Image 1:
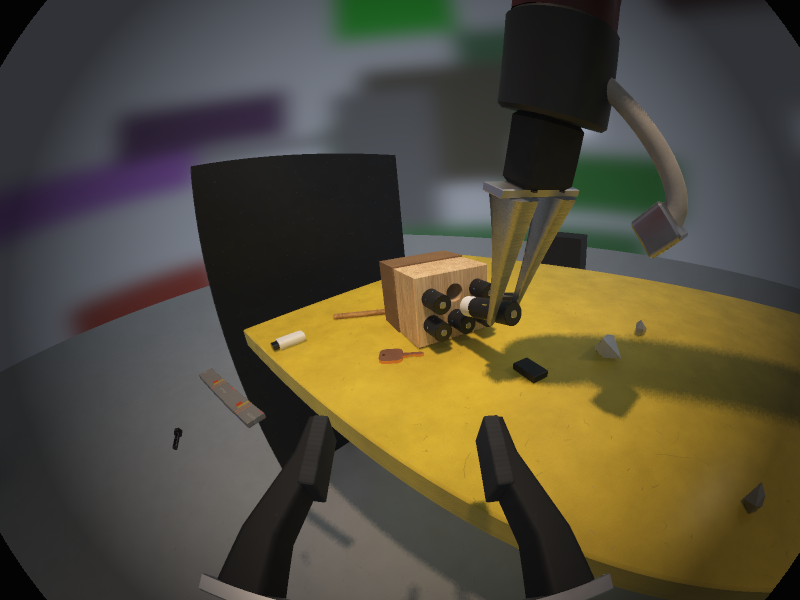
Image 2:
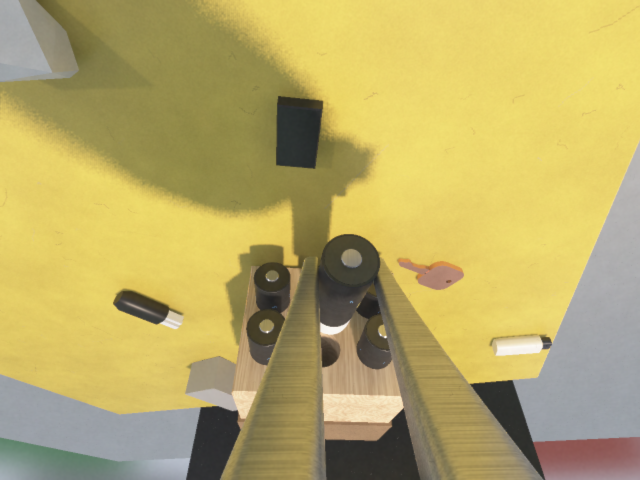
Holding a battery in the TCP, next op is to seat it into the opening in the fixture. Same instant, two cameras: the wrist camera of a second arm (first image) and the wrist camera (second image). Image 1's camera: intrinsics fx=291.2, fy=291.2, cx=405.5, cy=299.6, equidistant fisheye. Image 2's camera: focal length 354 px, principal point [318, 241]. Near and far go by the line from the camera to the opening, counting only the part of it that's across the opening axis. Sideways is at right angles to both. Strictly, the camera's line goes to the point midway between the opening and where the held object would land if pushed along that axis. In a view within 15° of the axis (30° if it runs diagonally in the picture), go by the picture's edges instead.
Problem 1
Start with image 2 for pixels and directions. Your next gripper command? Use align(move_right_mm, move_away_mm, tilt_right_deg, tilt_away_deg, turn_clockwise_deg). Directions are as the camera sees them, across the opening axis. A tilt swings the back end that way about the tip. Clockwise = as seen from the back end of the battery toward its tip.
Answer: align(-0.2, -7.1, -3, 11, 0)
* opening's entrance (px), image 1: [454, 292]
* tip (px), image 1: [468, 306]
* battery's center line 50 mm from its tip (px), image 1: [498, 311]
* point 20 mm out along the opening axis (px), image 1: [464, 297]
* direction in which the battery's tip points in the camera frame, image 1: [-0.37, -0.08, 0.93]
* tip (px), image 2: [329, 314]
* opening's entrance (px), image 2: [321, 348]
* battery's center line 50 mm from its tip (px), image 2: [343, 280]
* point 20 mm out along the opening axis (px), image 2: [325, 334]
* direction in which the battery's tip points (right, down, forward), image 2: [-0.08, 0.46, 0.88]
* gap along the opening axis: 28.8 mm
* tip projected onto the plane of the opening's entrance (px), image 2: [324, 337]
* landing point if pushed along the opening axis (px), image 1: [453, 298]
